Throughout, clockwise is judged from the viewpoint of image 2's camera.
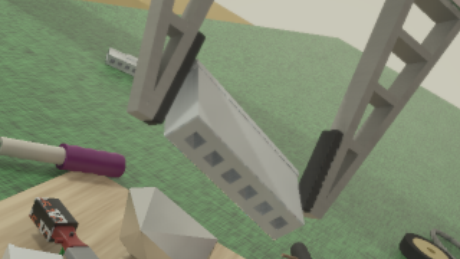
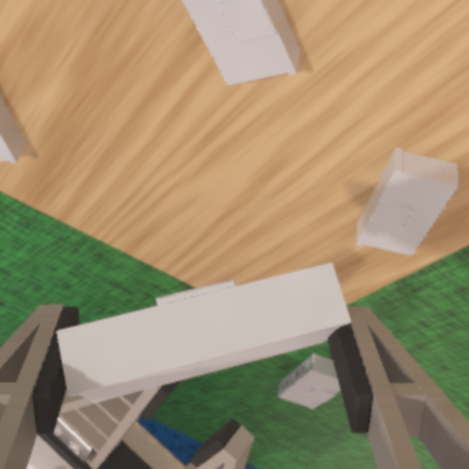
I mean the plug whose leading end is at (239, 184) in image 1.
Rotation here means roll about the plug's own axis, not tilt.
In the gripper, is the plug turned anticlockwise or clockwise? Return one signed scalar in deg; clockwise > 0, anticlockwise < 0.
-15
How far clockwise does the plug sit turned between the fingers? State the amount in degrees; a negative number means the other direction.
-15
